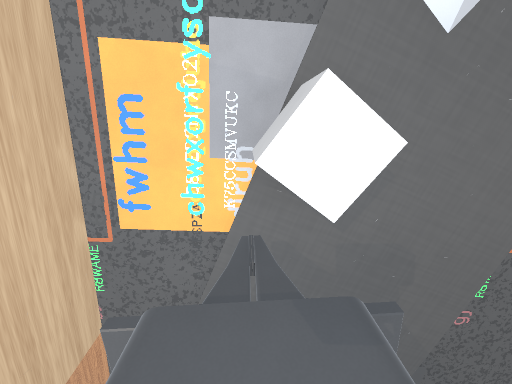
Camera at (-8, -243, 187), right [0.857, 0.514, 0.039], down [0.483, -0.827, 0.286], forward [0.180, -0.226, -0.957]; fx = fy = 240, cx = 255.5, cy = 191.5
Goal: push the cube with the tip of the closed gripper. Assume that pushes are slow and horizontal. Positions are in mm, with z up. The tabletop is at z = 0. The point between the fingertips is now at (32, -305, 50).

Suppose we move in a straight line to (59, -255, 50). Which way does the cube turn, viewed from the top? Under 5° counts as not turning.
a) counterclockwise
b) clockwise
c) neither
a
